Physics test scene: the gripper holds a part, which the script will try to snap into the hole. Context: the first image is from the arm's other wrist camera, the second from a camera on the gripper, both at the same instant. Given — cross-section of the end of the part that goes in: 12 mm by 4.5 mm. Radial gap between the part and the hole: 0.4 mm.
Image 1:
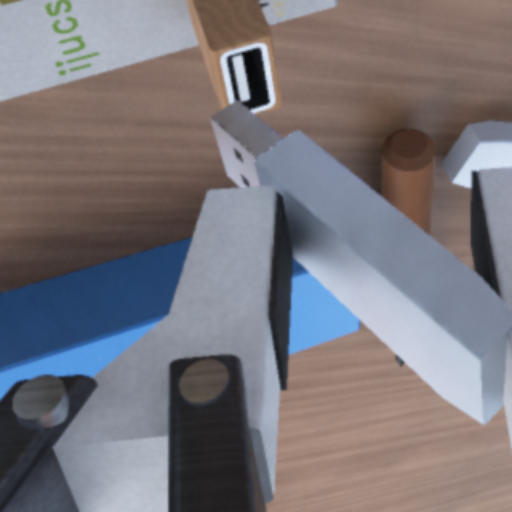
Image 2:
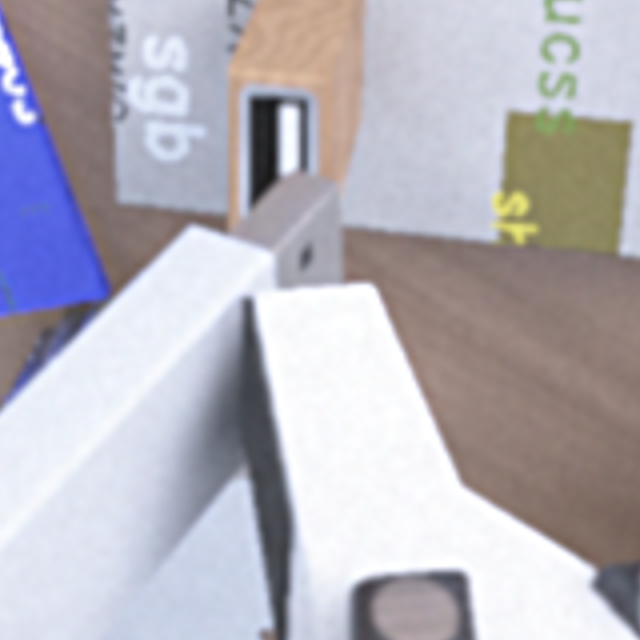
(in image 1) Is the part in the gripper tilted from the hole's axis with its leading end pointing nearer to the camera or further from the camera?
Further
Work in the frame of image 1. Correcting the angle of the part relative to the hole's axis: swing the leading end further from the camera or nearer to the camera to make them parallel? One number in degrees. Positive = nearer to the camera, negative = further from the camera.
3.5
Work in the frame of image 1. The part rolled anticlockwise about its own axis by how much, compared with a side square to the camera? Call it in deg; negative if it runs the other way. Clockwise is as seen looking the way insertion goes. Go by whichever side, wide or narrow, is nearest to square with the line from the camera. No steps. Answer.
-21.8
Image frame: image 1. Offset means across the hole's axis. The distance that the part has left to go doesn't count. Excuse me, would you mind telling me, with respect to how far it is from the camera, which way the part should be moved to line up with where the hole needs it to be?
Farther from the camera
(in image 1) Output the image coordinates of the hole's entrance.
(248, 80)
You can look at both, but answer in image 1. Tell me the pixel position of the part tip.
(231, 137)
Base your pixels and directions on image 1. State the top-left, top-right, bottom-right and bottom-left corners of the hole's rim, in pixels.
(225, 56), (261, 45), (270, 103), (237, 114)
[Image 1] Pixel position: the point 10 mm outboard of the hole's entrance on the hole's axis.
(267, 129)
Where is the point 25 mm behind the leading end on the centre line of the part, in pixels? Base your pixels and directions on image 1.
(349, 240)
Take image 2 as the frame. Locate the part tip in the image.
(318, 235)
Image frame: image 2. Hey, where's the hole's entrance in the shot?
(278, 160)
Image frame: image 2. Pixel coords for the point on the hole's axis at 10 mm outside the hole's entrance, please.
(257, 222)
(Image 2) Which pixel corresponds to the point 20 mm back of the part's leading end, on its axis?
(179, 387)
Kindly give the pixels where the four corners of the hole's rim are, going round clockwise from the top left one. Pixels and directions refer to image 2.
(248, 92), (309, 97), (307, 226), (248, 220)
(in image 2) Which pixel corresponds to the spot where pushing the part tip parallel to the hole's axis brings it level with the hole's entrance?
(336, 172)
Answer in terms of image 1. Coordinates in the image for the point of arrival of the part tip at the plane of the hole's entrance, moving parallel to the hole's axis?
(214, 88)
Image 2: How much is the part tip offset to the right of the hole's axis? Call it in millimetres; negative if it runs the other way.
5
